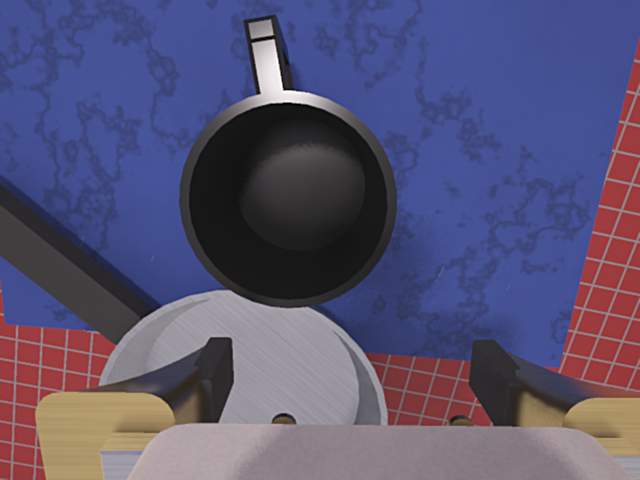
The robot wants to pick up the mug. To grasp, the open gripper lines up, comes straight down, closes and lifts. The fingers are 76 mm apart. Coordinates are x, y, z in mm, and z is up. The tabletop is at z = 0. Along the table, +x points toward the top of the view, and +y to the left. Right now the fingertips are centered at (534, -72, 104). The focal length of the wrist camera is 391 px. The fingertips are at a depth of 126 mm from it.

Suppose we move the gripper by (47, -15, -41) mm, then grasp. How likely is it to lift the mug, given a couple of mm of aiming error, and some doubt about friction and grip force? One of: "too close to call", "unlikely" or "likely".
likely

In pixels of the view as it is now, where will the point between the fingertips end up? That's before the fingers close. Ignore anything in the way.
(384, 199)

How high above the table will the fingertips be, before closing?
63 mm
